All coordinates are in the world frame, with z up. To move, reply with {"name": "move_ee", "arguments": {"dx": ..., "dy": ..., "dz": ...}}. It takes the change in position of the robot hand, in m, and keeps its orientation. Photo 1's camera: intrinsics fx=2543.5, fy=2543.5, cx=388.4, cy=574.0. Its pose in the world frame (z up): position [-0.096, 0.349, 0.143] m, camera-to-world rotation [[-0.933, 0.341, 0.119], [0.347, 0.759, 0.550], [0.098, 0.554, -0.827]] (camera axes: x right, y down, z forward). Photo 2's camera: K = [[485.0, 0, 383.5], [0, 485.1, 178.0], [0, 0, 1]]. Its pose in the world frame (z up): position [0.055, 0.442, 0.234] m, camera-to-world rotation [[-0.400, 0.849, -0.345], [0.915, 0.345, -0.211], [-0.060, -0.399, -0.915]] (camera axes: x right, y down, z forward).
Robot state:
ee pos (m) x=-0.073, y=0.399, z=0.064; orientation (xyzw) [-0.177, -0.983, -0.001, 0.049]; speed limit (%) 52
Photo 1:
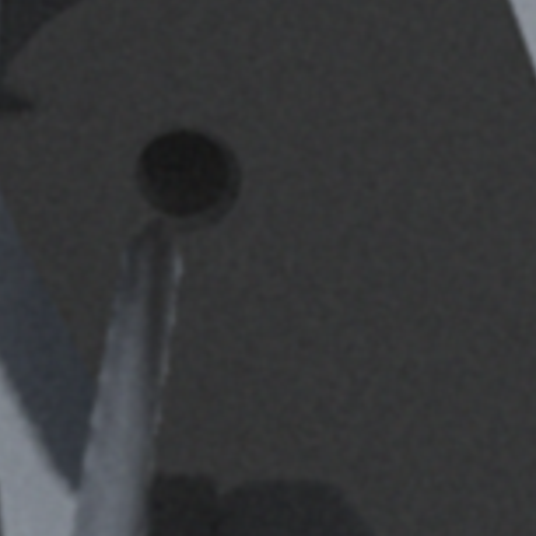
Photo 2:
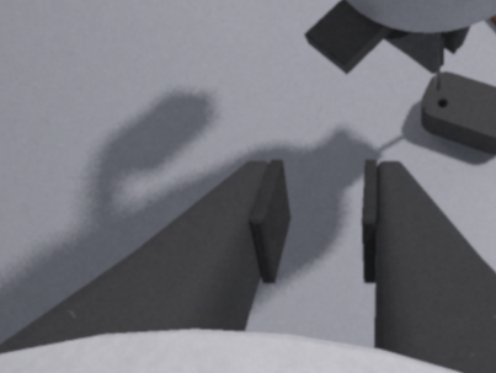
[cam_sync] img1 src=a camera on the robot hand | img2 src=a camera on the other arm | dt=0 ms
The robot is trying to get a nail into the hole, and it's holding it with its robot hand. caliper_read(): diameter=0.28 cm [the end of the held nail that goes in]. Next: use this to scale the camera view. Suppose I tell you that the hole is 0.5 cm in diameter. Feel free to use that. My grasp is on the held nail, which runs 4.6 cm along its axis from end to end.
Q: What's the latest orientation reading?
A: [-0.177, -0.983, -0.001, 0.049]

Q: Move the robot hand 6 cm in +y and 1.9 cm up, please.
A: {"name": "move_ee", "arguments": {"dx": 0.000, "dy": 0.060, "dz": 0.019}}

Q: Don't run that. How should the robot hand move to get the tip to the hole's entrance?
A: {"name": "move_ee", "arguments": {"dx": 0.000, "dy": 0.003, "dz": -0.010}}
